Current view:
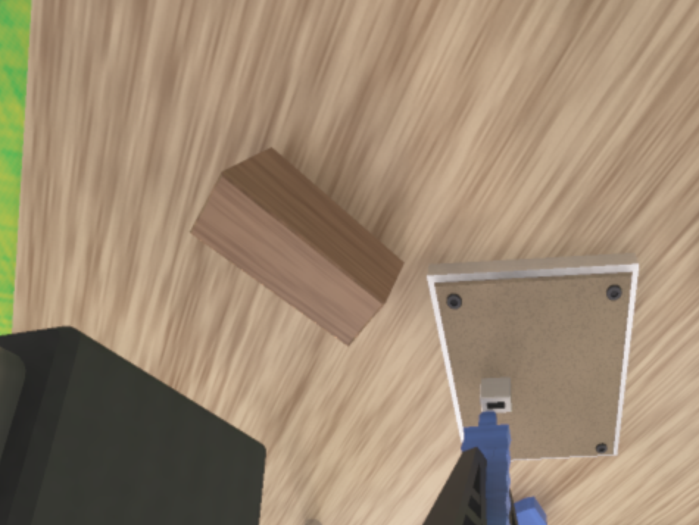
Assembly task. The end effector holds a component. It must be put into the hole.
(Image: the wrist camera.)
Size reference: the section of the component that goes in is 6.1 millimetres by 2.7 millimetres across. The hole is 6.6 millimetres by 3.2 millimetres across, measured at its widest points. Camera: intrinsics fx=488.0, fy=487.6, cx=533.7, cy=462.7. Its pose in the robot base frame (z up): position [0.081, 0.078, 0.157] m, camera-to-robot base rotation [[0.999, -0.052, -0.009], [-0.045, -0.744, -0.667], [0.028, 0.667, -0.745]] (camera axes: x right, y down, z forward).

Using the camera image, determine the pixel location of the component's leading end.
(488, 413)
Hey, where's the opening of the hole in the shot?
(495, 405)
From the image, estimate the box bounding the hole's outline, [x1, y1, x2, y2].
[486, 401, 505, 409]
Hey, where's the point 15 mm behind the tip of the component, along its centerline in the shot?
(486, 444)
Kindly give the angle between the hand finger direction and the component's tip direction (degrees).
3°
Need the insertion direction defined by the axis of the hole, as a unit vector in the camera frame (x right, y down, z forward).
[-0.03, -0.72, 0.69]
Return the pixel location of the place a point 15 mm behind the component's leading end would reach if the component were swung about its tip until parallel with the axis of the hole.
(486, 442)
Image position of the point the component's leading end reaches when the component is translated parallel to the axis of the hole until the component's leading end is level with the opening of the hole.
(488, 412)
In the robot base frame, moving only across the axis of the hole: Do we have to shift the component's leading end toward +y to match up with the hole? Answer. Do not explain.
Yes
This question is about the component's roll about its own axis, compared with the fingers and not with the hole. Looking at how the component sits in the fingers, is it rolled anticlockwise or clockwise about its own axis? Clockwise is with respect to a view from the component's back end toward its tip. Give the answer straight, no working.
Clockwise
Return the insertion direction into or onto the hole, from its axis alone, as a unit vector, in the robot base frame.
[0.00, 0.08, -1.00]
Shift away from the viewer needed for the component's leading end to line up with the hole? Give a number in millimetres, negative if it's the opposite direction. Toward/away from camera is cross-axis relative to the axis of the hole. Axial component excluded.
-3
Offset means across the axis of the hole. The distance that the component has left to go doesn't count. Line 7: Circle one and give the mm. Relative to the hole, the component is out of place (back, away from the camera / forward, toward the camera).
Back, away from the camera, 3 mm
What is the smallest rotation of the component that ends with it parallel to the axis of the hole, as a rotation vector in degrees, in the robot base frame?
[-3, 0, 0]
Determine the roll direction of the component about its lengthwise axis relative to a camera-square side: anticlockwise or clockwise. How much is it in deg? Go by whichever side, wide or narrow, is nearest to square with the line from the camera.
Anticlockwise, 10°
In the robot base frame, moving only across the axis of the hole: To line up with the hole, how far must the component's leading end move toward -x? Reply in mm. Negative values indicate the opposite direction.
-3
